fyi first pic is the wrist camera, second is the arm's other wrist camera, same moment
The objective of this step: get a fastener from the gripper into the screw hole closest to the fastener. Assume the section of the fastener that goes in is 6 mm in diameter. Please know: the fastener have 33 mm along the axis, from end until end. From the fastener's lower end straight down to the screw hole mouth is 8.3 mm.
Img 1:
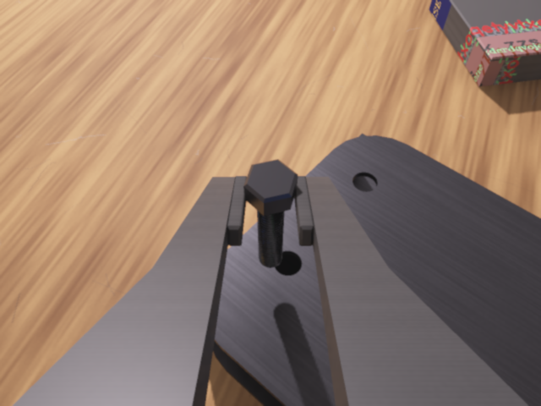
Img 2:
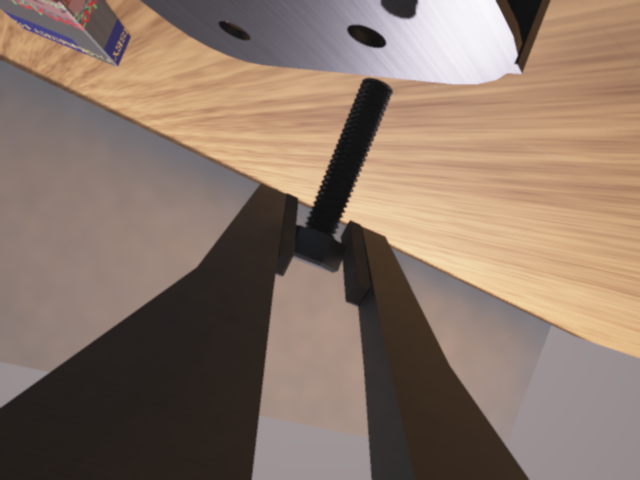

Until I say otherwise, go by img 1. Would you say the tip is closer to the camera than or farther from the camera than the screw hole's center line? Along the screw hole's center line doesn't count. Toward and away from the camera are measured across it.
closer
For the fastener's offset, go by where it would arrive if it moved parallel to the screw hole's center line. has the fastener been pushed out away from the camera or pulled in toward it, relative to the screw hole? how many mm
pulled in toward the camera, 3 mm
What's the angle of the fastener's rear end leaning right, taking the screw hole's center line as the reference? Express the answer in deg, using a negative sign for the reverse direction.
0
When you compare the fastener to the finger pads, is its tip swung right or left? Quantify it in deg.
0 degrees
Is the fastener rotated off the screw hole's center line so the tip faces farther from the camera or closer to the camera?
farther
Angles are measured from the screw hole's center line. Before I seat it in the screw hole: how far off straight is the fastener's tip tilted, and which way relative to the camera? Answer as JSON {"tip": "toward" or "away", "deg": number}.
{"tip": "away", "deg": 2}
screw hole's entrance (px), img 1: (287, 263)
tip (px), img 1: (270, 257)
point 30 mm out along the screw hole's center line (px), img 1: (292, 196)
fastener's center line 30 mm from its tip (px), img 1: (271, 187)
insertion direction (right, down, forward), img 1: [0.00, 0.59, 0.81]
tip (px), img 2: (377, 85)
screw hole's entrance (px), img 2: (366, 36)
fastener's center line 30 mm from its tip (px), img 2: (313, 245)
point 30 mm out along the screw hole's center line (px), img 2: (303, 191)
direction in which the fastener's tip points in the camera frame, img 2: [0.37, -0.92, 0.10]
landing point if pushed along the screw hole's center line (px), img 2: (395, 42)
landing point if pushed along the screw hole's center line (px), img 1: (270, 273)
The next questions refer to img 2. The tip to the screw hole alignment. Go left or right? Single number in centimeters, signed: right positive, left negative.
-0.5
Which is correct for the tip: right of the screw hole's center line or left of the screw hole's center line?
right
